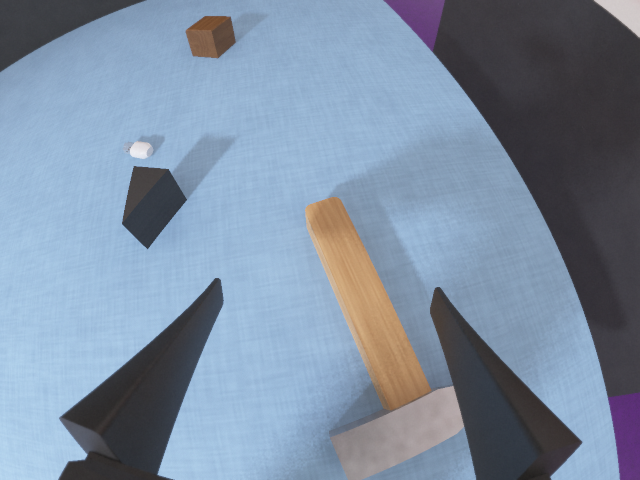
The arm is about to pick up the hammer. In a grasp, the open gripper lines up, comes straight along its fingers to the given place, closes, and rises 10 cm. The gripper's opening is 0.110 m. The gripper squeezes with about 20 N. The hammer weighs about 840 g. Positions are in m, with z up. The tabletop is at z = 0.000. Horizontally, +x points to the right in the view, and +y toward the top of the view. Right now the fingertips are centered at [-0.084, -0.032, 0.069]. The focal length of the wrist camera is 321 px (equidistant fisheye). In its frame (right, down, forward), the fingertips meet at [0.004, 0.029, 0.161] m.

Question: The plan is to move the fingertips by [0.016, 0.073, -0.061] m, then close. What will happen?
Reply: It swings in the fingers, since they grip too far from its center of mass.
